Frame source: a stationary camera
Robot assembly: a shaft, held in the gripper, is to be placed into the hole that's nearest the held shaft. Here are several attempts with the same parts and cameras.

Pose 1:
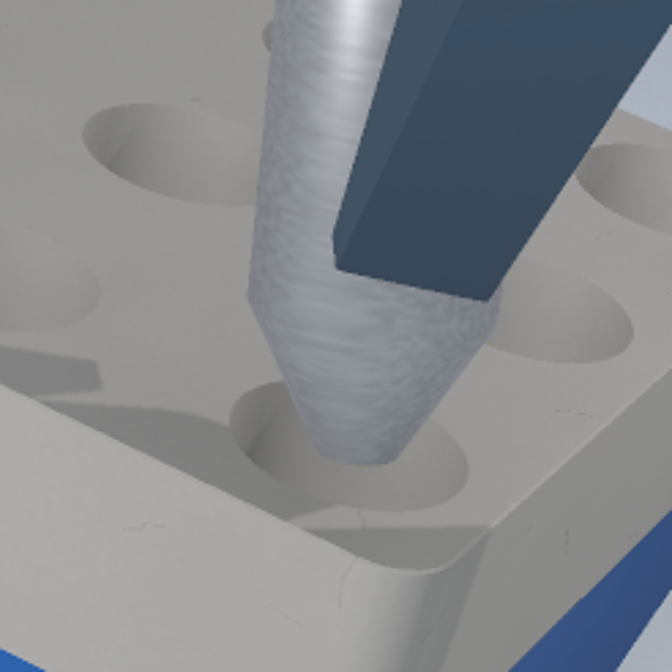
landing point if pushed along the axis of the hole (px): [347, 482]

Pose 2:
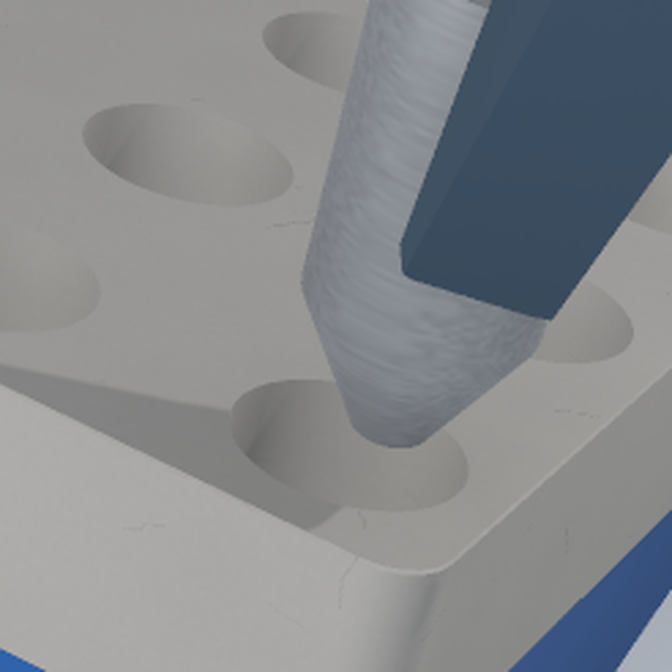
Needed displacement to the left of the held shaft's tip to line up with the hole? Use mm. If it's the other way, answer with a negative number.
3.3
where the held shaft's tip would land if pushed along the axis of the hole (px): [381, 450]

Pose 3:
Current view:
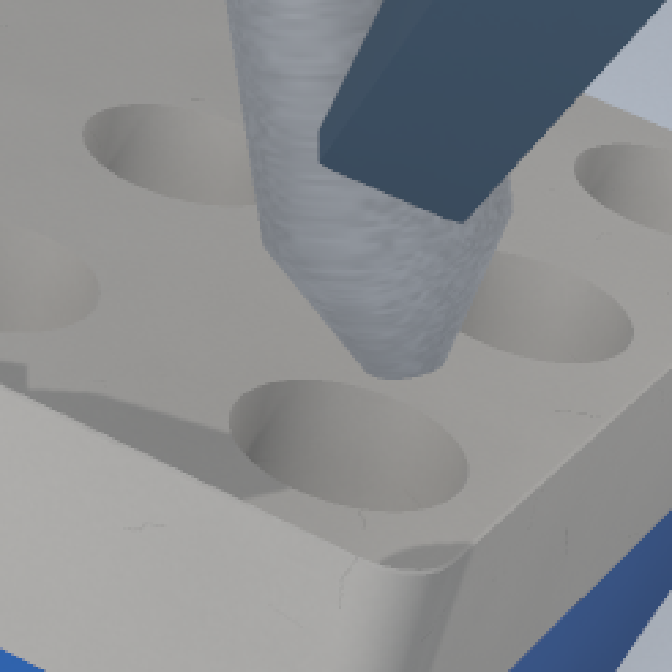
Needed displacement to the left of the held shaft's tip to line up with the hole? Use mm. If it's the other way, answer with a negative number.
3.1
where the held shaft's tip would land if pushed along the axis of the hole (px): [377, 462]

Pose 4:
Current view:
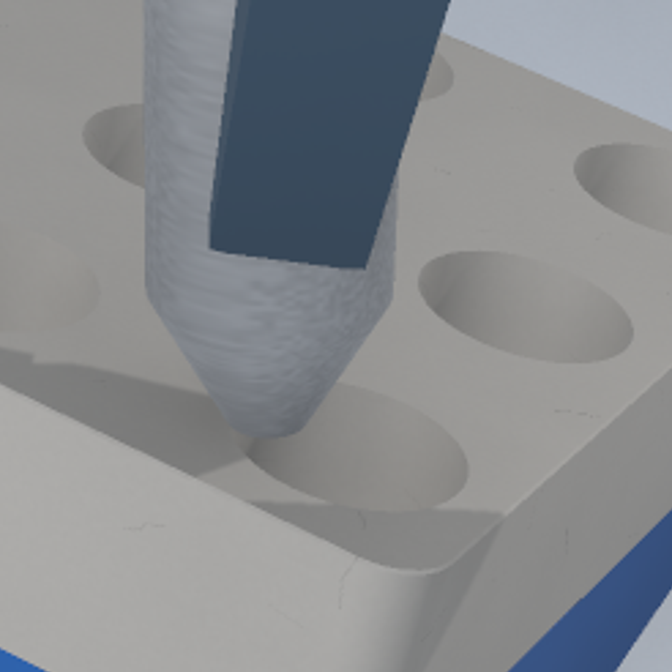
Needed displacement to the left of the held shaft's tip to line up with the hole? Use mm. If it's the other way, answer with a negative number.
-8.4
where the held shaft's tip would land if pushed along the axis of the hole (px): [265, 426]

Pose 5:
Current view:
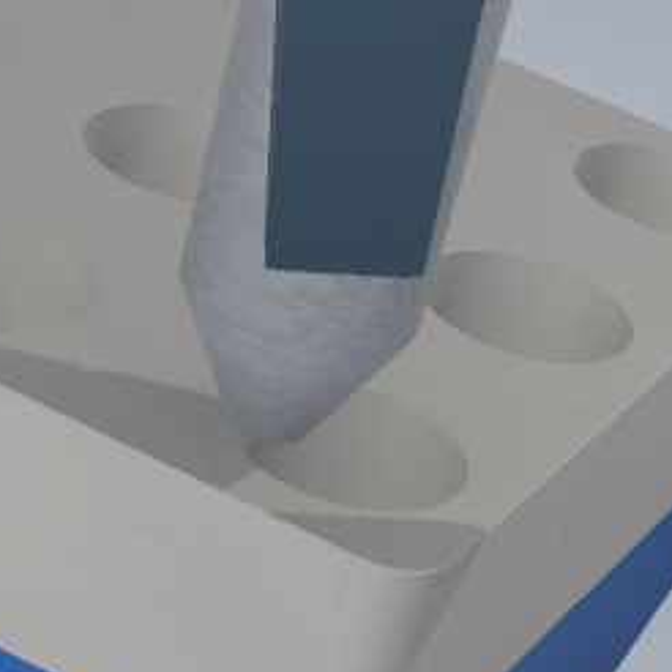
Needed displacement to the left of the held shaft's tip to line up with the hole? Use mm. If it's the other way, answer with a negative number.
-8.3
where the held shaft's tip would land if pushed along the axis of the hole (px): [266, 427]

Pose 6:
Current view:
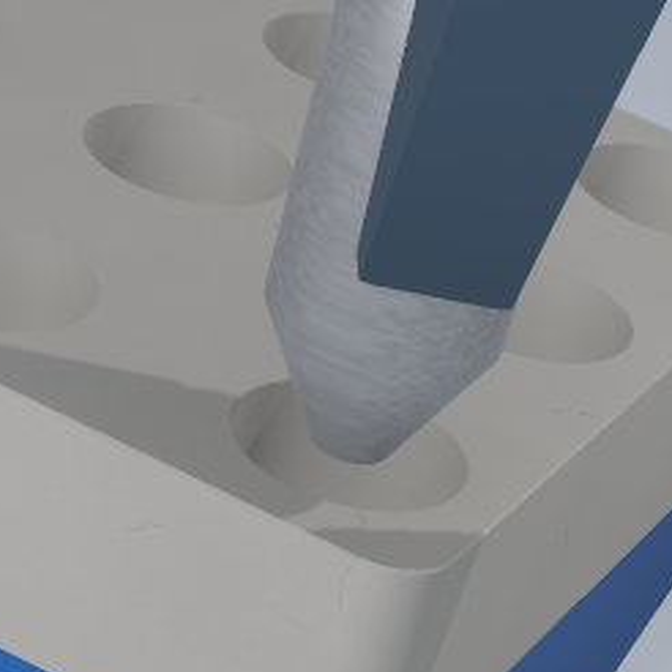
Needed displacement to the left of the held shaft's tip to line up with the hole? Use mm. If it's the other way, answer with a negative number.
0.0
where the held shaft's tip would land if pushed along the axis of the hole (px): [349, 443]

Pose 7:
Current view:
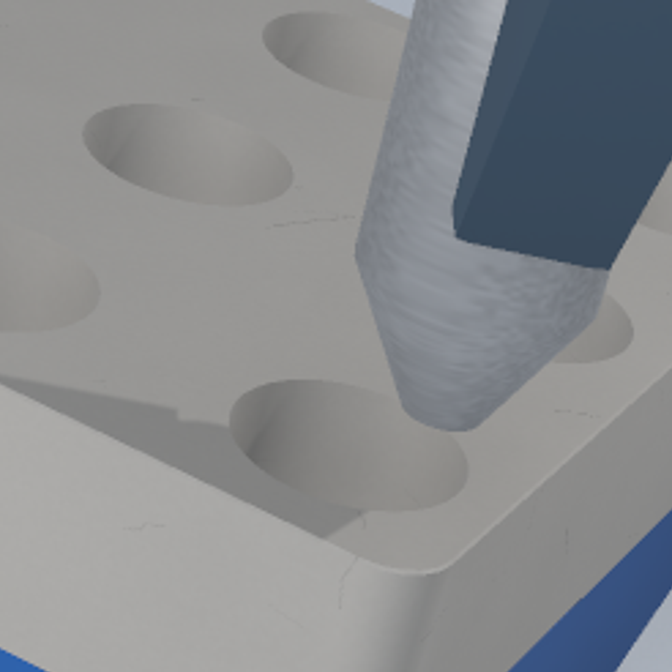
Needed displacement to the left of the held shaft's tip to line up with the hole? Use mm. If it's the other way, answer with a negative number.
7.8
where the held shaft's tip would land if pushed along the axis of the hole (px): [422, 476]

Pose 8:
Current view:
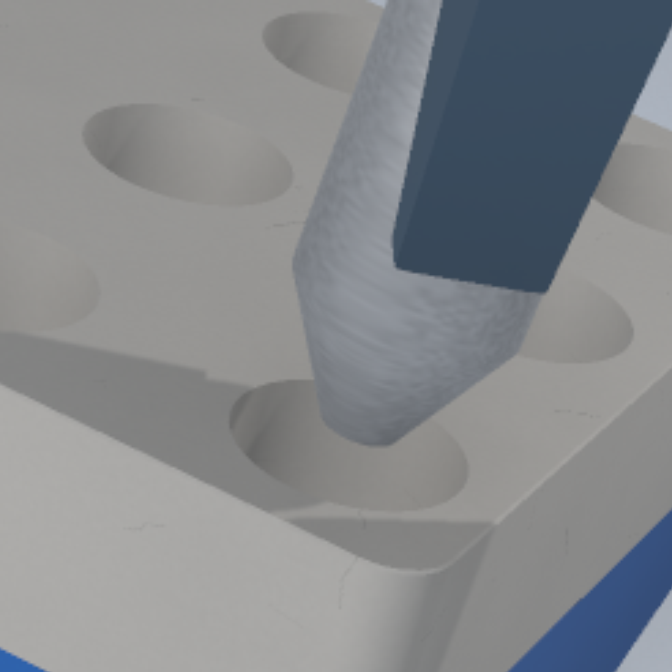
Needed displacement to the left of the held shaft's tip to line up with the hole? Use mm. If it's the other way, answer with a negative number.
0.4
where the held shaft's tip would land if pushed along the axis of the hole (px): [356, 434]
